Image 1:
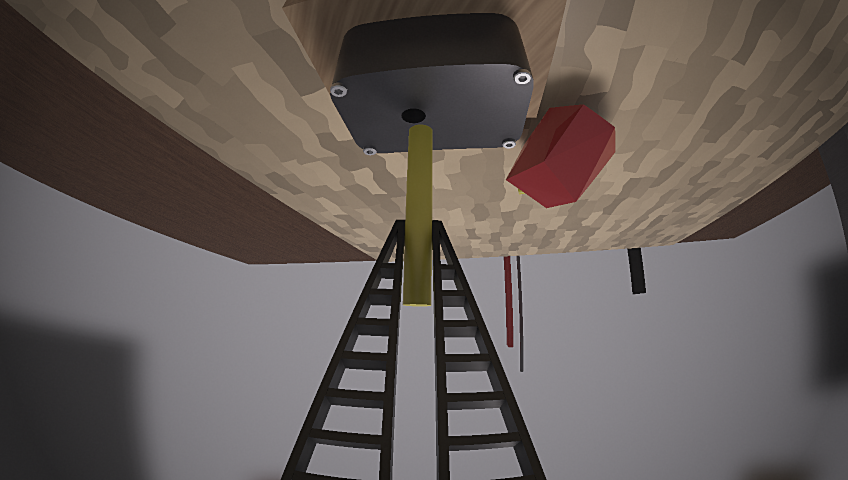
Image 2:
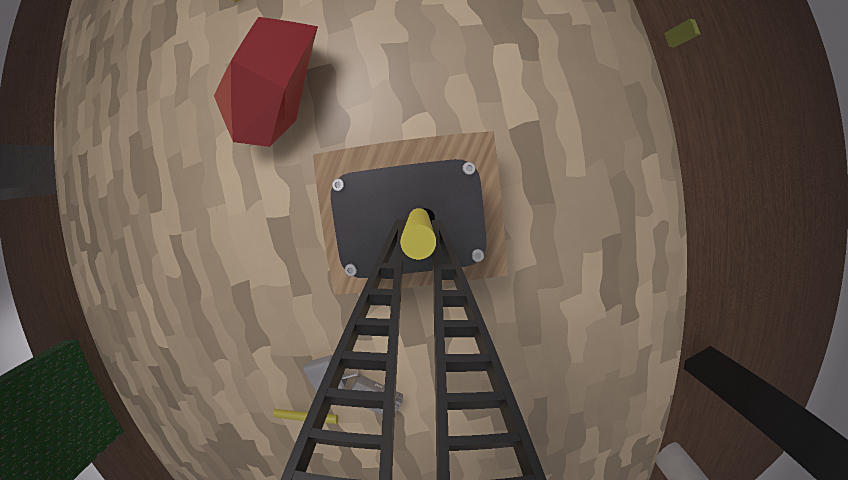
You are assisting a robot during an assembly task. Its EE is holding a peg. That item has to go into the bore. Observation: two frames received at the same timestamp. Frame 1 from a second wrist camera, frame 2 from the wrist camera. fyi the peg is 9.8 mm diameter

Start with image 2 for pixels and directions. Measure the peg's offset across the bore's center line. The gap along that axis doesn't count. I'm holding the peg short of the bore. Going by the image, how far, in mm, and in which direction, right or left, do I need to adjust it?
3.1 mm, right

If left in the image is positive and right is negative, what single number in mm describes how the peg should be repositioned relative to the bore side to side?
-3.1 mm
